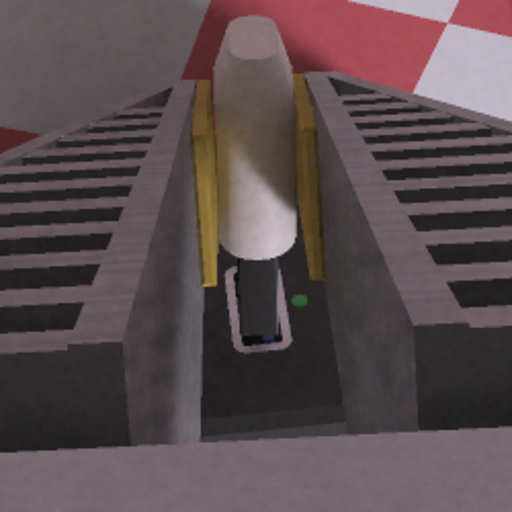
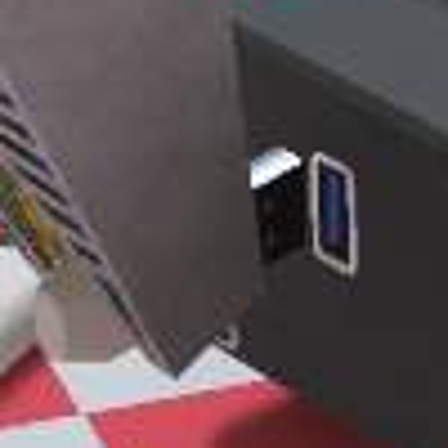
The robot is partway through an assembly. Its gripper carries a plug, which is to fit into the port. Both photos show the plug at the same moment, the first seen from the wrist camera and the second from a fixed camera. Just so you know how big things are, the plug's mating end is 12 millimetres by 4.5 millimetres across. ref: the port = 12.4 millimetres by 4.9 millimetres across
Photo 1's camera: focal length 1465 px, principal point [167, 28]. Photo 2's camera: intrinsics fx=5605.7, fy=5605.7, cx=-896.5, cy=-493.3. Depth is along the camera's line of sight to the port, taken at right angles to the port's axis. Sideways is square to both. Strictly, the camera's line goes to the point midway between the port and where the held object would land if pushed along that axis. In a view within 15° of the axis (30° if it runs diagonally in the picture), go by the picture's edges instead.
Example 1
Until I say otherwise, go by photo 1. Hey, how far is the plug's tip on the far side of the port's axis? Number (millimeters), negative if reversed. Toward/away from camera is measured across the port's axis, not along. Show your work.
Photo 1: tip at [257, 302], port at [257, 306]
Photo 2: tip at [294, 193], port at [333, 213]
Let g be the gap along the axis, d the offset away from photo 1's camera, and s the offset to the right in photo 1
s ≈ 0.1 mm
In photo 1 it looks 0.5 mm out along the axis: 0.69 g + 0.72 d = 0.5
In photo 2 it looks -3.9 mm across the axis (down is positive): 0.73 d - 0.69 s = -3.9
Solving: g = 6.2 mm, d = -5.2 mm
So: -5.2
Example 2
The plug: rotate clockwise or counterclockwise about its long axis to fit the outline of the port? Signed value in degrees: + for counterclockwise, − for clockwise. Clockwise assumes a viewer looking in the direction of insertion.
4
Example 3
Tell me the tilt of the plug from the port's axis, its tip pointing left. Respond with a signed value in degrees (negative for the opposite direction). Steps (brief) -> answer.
Tip at [257, 302]
30 mm back along its center line: [253, 86]
If it were straight, that would be at [243, 104]
The difference has a component of 11.6 px right
At about 9.33 px/mm, that's 11.6 / 9.33 = 1.2 mm
Its rear end leans asin(1.2 / 30) = 2° that way, so its tip points left
So: 2
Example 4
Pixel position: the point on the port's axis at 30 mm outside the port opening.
[244, 119]
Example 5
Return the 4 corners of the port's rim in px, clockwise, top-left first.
[232, 273], [271, 269], [283, 342], [242, 346]
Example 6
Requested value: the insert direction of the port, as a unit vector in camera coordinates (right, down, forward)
[0.08, 0.81, 0.58]
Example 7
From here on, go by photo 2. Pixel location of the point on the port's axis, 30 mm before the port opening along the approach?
[140, 304]
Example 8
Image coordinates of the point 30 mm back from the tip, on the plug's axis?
[91, 303]
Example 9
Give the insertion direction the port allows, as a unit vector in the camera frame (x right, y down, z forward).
[0.84, -0.29, 0.46]
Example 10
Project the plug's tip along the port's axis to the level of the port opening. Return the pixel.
[334, 174]
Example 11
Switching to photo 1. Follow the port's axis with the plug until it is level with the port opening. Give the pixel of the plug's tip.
[260, 339]
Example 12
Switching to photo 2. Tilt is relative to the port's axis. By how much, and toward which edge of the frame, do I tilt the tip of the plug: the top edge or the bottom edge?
3° toward the bottom edge
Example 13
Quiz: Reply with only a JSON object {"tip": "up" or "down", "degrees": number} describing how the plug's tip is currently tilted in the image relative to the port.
{"tip": "up", "degrees": 3}
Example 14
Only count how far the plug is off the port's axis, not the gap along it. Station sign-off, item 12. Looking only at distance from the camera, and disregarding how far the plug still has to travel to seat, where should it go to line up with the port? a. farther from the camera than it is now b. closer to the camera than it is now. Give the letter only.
a
